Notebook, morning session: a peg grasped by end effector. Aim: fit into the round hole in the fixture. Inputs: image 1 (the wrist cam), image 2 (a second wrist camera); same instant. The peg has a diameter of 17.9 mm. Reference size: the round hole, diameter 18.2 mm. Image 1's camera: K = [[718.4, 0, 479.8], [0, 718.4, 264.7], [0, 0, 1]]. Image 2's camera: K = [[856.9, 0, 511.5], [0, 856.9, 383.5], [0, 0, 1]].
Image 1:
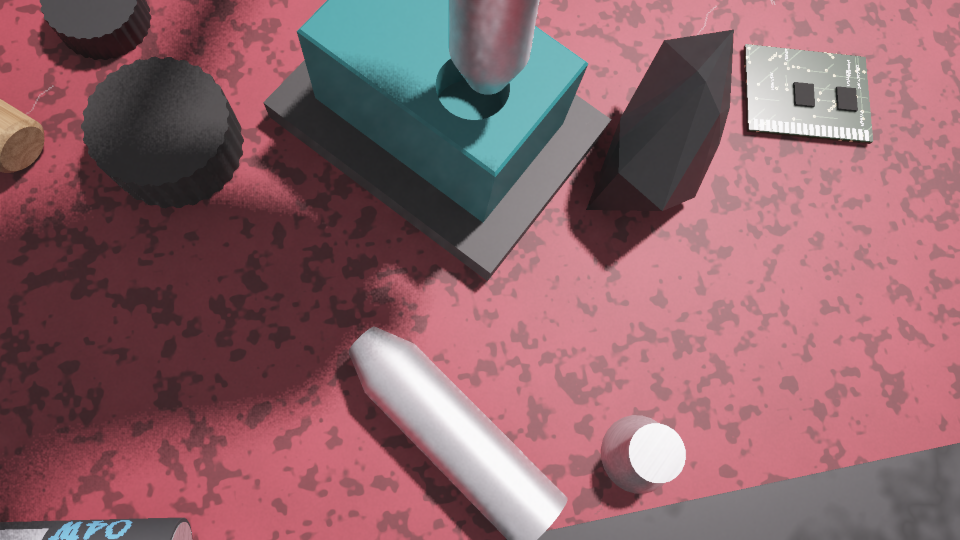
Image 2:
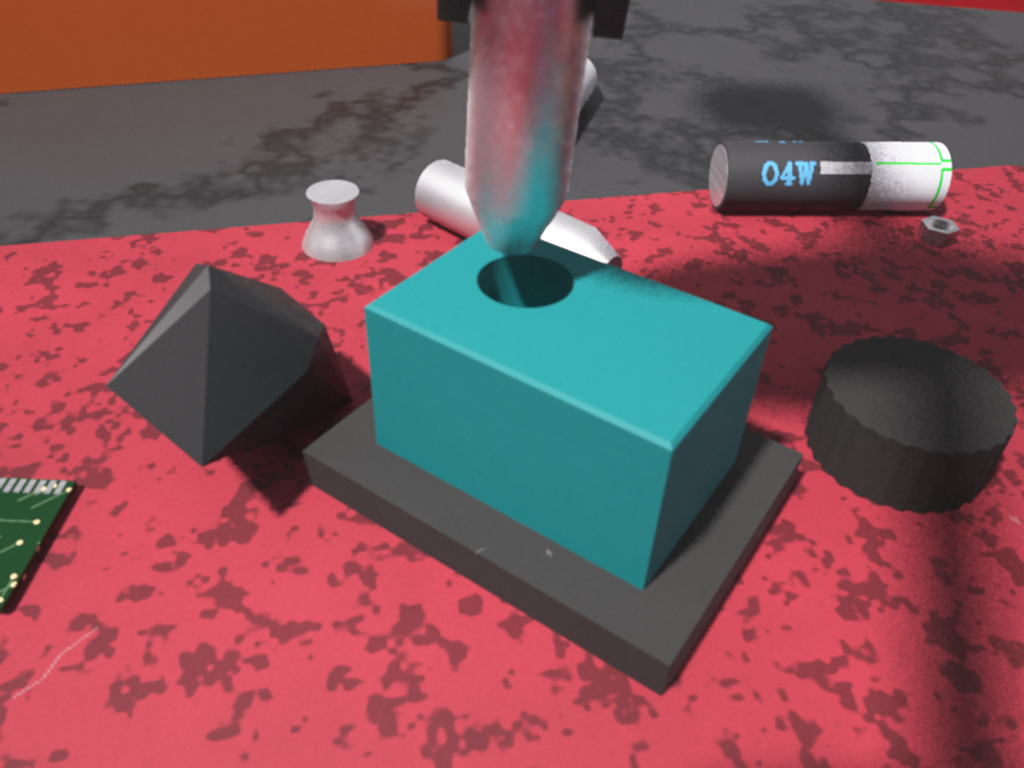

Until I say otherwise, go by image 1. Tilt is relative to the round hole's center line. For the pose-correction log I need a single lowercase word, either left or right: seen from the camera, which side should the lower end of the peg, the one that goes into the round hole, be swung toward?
left
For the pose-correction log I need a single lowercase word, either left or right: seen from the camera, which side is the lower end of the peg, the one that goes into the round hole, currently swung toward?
right
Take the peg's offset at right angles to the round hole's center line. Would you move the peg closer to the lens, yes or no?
No
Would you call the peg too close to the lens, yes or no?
Yes
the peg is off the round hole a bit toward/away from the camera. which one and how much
toward, 1.4 mm
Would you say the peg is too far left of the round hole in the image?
No
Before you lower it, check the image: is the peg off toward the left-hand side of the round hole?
No
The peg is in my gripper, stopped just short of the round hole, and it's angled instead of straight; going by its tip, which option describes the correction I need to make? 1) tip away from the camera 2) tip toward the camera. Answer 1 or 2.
1
